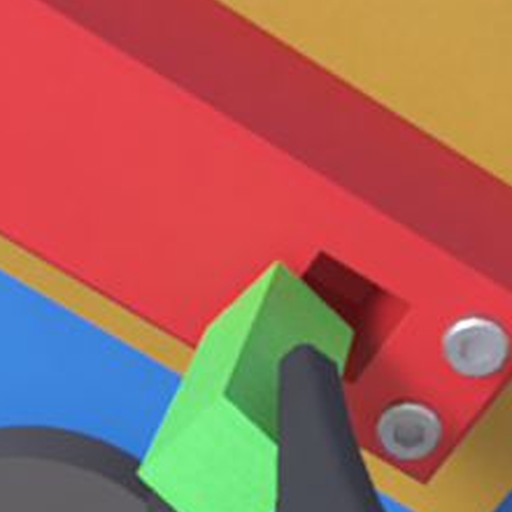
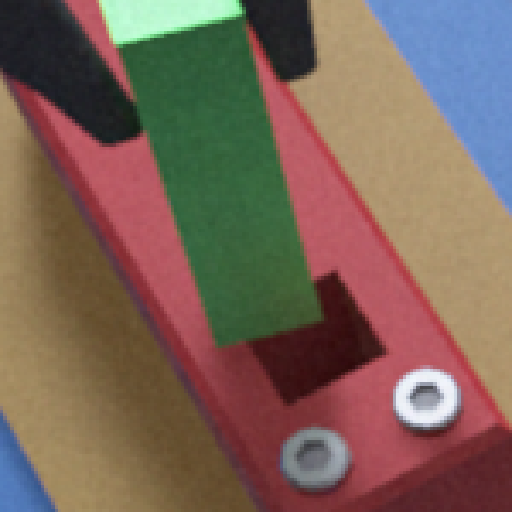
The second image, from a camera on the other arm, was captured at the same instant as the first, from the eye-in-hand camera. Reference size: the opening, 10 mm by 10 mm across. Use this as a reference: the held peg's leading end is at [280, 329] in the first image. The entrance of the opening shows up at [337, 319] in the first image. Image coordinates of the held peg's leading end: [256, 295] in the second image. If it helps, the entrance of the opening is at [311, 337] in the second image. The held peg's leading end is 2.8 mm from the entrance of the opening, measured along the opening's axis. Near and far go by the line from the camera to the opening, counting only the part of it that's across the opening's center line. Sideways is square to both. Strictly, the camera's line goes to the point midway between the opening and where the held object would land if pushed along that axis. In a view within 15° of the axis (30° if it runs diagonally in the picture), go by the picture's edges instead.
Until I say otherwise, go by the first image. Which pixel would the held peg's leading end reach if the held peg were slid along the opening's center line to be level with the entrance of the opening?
[282, 315]
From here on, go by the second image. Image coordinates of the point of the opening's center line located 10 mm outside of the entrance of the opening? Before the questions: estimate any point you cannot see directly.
[286, 272]
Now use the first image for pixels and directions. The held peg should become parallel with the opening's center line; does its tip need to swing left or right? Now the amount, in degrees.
left, 4.1°
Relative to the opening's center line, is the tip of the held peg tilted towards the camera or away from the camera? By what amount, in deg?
away, 8.1°
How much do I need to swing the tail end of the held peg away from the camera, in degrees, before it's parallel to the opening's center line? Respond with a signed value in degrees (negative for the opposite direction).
+8.1
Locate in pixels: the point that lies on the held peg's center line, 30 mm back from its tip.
[230, 461]
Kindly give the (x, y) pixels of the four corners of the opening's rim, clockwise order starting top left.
[321, 251], [413, 307], [352, 385], [261, 331]
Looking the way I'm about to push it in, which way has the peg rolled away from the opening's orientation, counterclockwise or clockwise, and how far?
Clockwise, 10.7°.
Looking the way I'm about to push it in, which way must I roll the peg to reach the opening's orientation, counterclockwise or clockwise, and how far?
Counterclockwise, 10.7°.
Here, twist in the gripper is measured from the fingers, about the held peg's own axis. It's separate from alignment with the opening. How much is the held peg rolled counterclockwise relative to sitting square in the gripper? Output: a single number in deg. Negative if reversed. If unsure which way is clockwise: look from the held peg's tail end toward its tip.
+1.4
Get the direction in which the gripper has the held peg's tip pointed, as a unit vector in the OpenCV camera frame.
[0.10, -0.31, 0.94]
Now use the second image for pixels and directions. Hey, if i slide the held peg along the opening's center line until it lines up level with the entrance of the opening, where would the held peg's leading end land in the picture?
[263, 313]
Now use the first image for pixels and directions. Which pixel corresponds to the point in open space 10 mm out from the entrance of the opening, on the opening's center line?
[331, 373]
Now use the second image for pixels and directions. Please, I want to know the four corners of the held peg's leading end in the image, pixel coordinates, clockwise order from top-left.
[190, 271], [294, 243], [322, 319], [216, 349]
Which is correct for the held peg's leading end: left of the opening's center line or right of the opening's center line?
left
